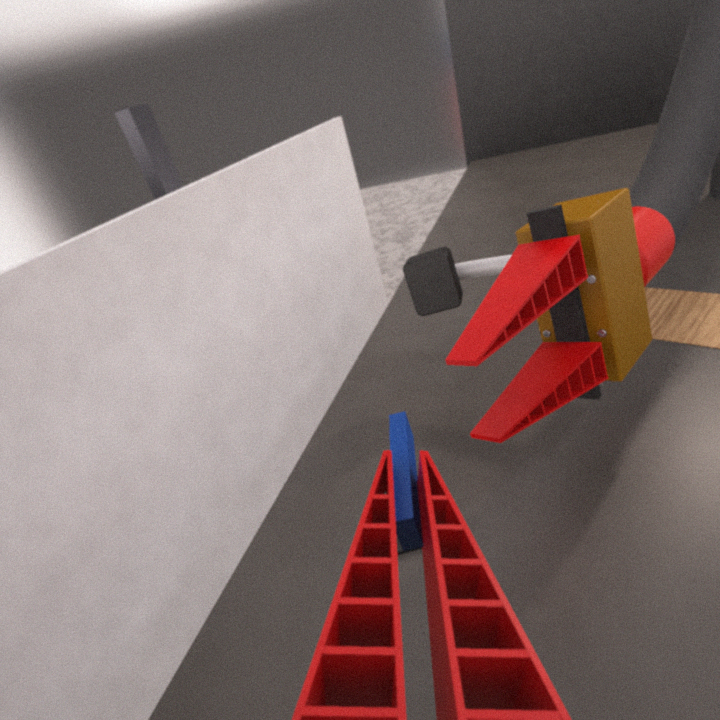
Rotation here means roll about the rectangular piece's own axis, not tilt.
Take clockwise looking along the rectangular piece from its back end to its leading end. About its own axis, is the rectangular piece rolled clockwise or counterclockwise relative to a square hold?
counterclockwise

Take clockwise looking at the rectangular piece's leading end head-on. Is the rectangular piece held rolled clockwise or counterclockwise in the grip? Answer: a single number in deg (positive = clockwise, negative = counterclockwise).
18

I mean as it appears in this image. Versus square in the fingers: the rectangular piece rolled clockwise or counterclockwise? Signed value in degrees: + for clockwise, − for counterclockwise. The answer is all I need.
-18

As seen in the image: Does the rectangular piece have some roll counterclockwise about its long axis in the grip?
yes
